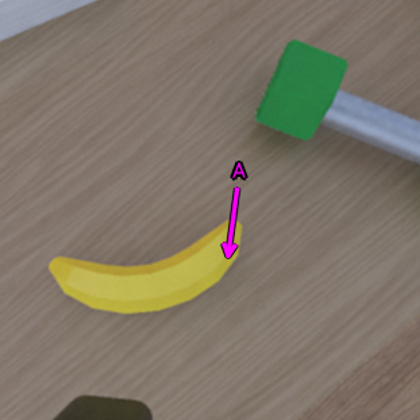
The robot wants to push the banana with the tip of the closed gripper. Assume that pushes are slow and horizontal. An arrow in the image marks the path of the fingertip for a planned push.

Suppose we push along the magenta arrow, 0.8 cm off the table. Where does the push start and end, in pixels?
From [237, 189] to [228, 255]

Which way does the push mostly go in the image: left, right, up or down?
down

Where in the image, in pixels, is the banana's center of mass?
[152, 276]

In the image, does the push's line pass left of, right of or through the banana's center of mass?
Right of it

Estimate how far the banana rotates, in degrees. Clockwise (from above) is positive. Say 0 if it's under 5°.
20
